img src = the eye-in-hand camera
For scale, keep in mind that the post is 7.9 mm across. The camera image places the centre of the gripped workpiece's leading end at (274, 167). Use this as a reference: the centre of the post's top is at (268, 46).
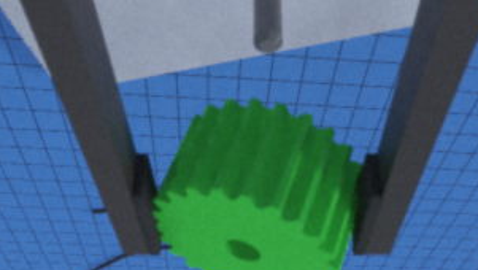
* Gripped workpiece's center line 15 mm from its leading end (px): (252, 222)
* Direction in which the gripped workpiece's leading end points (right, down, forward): [0.31, -0.86, 0.41]
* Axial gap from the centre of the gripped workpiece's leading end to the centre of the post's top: 41 mm
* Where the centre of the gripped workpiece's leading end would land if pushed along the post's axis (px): (272, 37)
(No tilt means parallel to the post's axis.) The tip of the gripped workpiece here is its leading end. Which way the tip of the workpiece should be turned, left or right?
It should be turned to the left.
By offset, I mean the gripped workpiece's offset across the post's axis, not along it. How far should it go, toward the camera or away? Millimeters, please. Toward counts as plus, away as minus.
-3 mm
